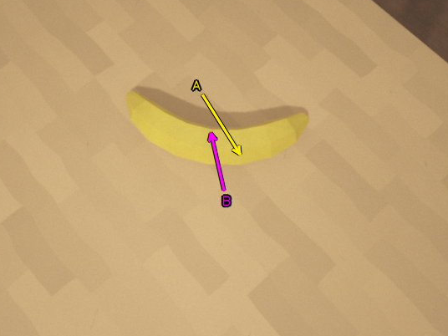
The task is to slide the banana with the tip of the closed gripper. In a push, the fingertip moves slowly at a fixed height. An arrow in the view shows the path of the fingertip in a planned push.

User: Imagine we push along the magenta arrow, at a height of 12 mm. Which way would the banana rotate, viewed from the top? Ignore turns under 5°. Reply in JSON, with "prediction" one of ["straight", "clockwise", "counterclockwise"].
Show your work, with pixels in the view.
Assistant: The push goes from (223, 189) to (211, 133).
In the view, it goes mostly up.
The center of mass is at (211, 134).
The push's line passes through the center of mass.
Pushing up, through the center of mass, slides it with almost no turn.
Answer: {"prediction": "straight"}
